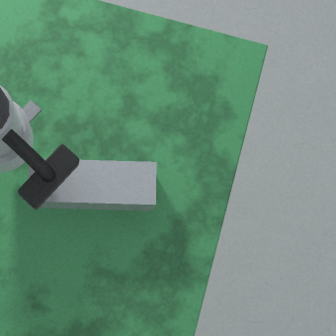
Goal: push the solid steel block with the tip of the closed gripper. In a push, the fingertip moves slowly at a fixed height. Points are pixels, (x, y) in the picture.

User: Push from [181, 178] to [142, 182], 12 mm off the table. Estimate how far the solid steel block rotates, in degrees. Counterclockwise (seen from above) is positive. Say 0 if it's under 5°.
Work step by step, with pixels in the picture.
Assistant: In the picture, it goes mostly left.
The center of mass is at [92, 185].
The push's line passes through the center of mass.
Pushing left, through the center of mass, slides it with almost no turn.
Answer: 0
